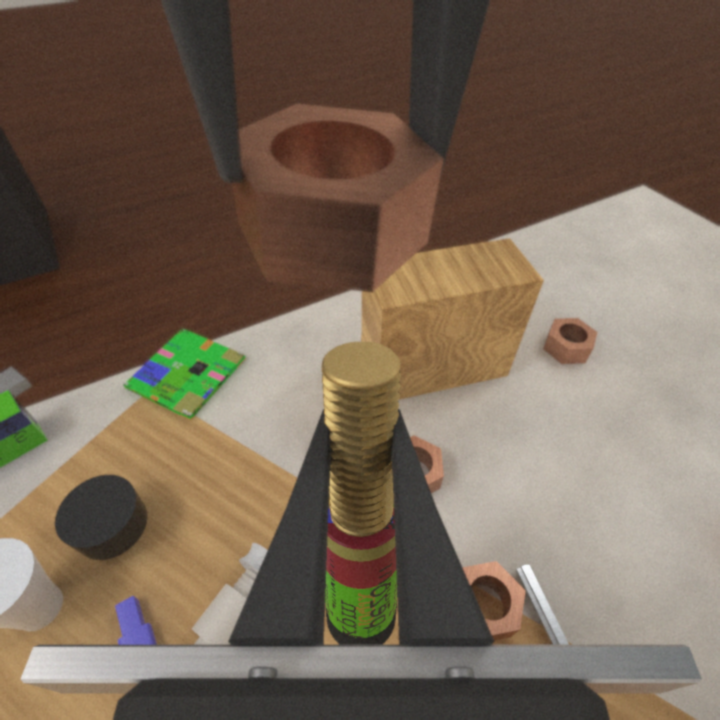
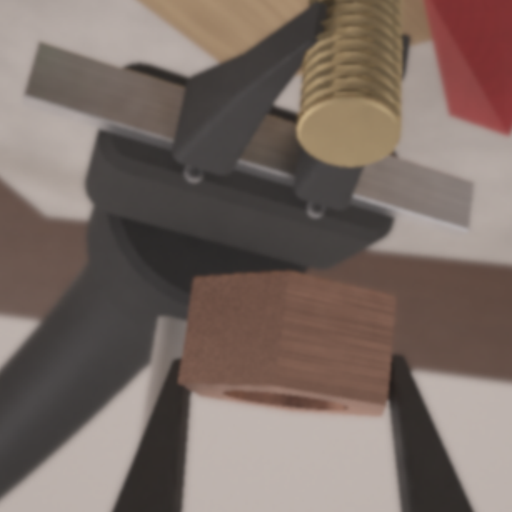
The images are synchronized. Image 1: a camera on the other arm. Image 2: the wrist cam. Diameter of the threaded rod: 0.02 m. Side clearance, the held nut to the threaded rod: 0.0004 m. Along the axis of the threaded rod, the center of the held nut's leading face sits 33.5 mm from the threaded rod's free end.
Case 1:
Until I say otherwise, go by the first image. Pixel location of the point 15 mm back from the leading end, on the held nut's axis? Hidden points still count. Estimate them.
(333,159)

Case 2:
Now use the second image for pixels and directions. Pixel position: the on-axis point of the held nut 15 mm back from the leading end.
(287,388)

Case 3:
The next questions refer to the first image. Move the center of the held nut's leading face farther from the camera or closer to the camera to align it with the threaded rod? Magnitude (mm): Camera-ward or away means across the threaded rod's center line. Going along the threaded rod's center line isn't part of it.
farther, 5.3 mm

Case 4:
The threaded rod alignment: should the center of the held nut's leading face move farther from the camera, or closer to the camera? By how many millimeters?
farther, 5.3 mm

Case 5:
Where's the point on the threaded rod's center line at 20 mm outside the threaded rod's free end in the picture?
(361,285)

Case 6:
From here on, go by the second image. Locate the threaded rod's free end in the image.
(349,135)

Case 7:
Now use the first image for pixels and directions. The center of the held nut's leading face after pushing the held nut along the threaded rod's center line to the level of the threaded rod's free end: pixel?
(337,374)

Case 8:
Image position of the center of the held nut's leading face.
(332,234)

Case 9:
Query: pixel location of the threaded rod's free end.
(361,360)

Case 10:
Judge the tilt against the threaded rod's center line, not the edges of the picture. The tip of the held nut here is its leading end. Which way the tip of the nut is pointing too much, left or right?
It points too much to the left.

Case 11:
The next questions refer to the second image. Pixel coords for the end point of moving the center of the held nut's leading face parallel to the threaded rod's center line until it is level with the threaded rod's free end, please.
(309,144)

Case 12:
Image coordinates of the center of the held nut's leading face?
(297,300)

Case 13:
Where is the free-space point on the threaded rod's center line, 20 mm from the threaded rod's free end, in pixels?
(344,225)

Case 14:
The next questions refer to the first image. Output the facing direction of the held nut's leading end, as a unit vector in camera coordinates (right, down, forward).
[-0.05, 0.65, 0.76]

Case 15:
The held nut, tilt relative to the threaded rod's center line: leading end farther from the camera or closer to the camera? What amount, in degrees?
farther, 15 deg

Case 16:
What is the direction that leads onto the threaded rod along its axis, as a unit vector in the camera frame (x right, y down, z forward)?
[0.00, 0.83, 0.56]
